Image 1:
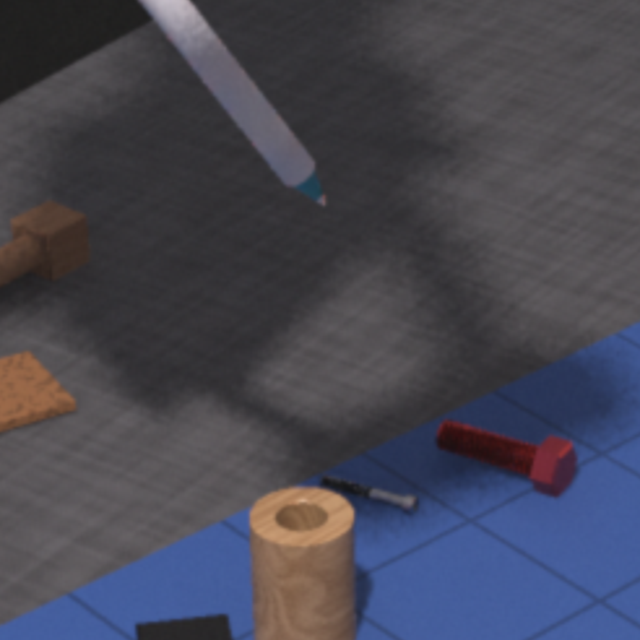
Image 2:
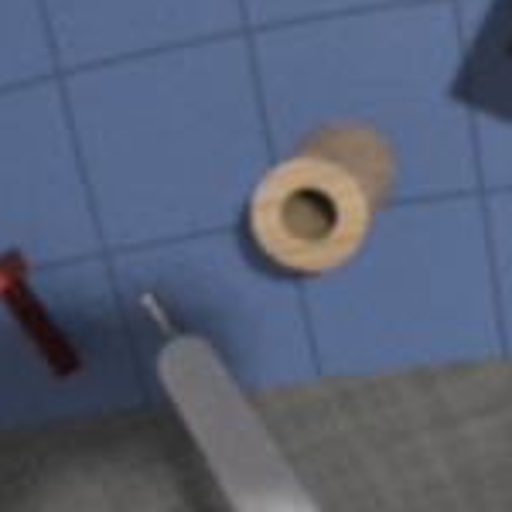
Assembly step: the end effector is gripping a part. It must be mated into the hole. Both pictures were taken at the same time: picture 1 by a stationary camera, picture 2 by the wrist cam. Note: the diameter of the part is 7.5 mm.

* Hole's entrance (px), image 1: x=301, y=516
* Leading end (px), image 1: x=324, y=203
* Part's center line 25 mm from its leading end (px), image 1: x=259, y=121
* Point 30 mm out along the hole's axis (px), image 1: x=298, y=400
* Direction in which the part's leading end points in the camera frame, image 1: [0.44, 0.62, 0.65]
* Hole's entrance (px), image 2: x=308, y=215
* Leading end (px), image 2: x=166, y=330
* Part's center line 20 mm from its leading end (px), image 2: x=206, y=396
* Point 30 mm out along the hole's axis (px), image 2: x=271, y=267
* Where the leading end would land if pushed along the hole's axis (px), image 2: x=300, y=165
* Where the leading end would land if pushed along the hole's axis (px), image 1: x=331, y=536

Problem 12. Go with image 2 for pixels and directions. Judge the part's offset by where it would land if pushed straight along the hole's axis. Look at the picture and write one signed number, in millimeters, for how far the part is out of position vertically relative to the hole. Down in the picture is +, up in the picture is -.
-10 mm

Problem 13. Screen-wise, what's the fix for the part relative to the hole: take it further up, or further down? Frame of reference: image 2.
Take it further down on the screen.

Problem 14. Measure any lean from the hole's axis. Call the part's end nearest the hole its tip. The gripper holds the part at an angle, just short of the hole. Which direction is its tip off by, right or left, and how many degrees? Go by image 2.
Left, 31 degrees

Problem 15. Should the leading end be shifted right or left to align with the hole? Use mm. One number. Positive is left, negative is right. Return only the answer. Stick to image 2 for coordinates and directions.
0

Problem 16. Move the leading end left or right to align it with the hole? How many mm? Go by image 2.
0 mm

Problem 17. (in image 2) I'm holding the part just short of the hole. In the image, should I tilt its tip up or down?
Down
